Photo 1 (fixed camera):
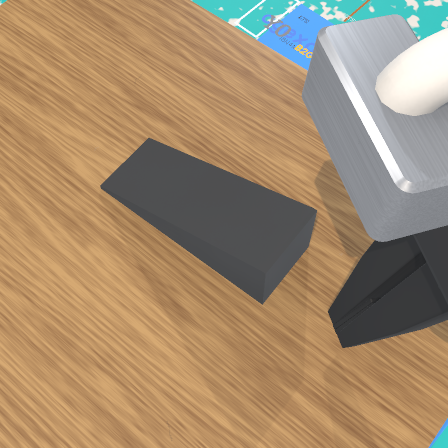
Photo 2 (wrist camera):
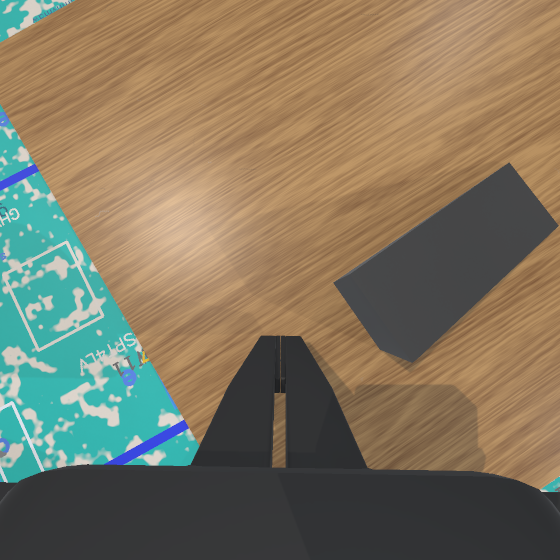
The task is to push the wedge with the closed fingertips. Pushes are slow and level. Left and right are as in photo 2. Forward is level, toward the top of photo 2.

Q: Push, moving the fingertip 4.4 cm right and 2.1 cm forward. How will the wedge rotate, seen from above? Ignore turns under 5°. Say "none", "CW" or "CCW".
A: none

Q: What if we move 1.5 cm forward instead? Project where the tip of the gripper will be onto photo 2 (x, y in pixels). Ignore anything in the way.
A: (280, 309)
